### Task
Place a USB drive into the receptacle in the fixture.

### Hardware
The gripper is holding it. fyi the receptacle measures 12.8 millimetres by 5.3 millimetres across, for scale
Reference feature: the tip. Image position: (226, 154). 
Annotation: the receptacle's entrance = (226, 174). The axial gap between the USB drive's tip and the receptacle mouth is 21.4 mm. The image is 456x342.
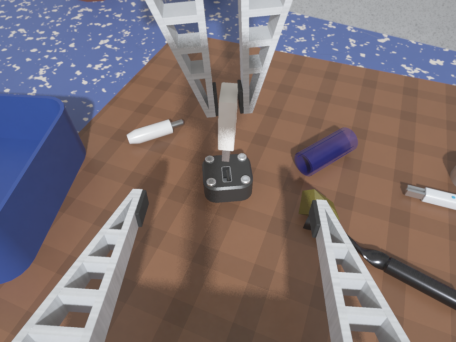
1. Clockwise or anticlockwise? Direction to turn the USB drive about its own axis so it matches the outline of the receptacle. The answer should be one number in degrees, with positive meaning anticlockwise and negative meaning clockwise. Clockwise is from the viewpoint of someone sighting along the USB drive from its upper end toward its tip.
10

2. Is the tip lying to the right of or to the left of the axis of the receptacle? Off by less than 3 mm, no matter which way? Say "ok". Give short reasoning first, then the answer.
Tip at (226, 154), receptacle at (226, 174)
Gap along the axis ≈ 21.4 mm
Pushed straight in, it lands at (226, 176)
Its miss has a component of 0.1 px to the right
Scale that way ≈ 1.5 px/mm
Offset = 0.1 / 1.5 = 0.1 mm
So: ok

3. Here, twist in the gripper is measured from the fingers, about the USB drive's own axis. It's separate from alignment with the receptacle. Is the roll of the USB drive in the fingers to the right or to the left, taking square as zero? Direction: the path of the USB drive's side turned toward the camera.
Left

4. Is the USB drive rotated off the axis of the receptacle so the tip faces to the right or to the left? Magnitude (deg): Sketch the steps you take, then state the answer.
Tip at (226, 154)
30 mm back along its center line: (227, 117)
If it were straight, that would be at (225, 117)
The difference has a component of 2.5 px to the right
At about 1.82 px/mm, that's 2.5 / 1.82 = 1.4 mm
Its upper end leans asin(1.4 / 30) = 3° that way, so its tip points to the left
So: 3 deg left

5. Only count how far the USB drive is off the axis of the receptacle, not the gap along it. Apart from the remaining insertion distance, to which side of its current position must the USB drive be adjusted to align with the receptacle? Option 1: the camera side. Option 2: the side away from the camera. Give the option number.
2

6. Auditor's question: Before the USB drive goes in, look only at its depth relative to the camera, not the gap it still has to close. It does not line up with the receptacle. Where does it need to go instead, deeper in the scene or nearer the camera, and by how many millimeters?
Deeper in the scene, 2.0 mm

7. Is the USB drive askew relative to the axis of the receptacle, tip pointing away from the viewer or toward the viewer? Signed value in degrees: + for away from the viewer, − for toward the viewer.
0

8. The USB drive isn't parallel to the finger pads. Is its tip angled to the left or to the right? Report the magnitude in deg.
5 deg left

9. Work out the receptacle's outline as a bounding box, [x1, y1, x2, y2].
[221, 166, 231, 181]

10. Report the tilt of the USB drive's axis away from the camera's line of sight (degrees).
43

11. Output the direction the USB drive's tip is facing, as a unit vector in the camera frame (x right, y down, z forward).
[-0.03, 0.64, 0.77]

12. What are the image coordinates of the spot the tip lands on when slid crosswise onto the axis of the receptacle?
(226, 152)
